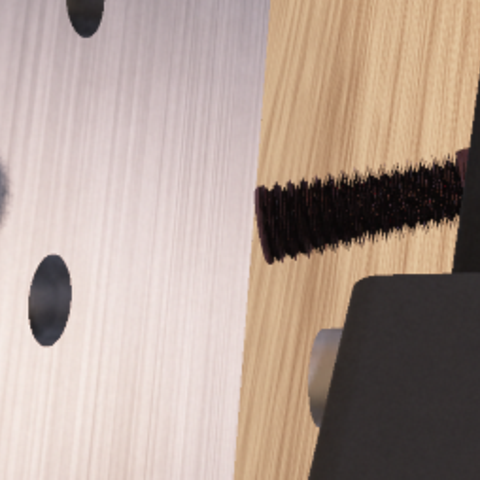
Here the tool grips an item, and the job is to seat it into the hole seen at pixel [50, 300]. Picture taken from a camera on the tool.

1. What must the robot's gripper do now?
Swing the item's tail end 10.6° down in the image and 11.6° towards the camera, pivoting on its tip. Move the item 0.005 m down in the image and 0.006 m towards the camera. Then slide it straight in.

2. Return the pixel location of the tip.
(261, 225)

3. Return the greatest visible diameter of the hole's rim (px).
93 px

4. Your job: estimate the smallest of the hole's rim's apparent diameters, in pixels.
43 px

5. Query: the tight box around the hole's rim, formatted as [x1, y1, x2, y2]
[28, 253, 71, 346]

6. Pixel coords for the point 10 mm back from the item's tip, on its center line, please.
(399, 200)

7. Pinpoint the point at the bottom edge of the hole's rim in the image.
(47, 347)

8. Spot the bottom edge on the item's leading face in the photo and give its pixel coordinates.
(267, 265)

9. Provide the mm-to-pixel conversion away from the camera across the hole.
6.9

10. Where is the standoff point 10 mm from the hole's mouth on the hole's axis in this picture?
(194, 299)

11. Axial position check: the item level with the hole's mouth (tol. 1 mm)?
no

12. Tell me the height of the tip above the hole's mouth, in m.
0.013 m

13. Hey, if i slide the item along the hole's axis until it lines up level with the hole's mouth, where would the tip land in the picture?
(93, 226)
